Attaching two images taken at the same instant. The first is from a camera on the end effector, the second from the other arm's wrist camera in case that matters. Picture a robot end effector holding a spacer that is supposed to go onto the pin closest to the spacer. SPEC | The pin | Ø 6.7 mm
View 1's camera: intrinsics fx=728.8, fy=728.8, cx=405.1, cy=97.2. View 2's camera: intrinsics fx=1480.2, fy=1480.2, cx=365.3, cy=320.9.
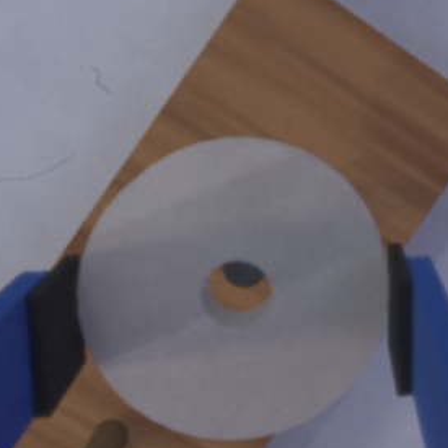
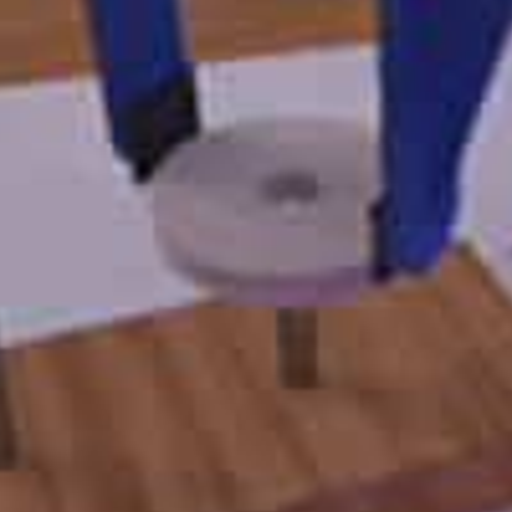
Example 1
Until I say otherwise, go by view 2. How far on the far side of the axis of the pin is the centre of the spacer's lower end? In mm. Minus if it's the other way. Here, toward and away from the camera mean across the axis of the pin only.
-0.3
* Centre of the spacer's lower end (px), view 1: [241, 279]
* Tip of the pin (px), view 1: [244, 266]
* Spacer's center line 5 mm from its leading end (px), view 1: [237, 292]
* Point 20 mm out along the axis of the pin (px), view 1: [228, 317]
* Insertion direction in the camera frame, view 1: [-0.11, -0.09, 0.99]
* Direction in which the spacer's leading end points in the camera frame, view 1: [-0.12, -0.10, 0.99]
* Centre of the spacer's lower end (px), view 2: [291, 221]
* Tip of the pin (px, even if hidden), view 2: [293, 245]
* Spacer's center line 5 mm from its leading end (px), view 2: [289, 194]
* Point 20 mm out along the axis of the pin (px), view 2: [289, 134]
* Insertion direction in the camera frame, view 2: [0.00, 0.77, 0.63]
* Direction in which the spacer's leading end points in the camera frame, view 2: [0.00, 0.77, 0.64]
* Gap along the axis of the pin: 4.7 mm
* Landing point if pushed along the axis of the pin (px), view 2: [292, 246]
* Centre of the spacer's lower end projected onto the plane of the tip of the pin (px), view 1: [244, 269]
